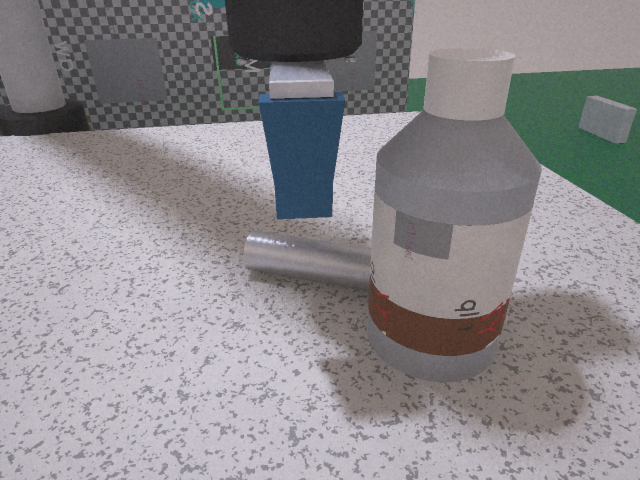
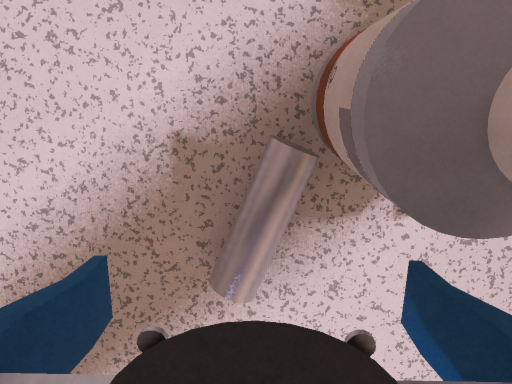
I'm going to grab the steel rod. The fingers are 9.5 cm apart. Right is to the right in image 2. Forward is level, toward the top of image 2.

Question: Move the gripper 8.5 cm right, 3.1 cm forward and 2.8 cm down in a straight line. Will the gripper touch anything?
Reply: Yes.
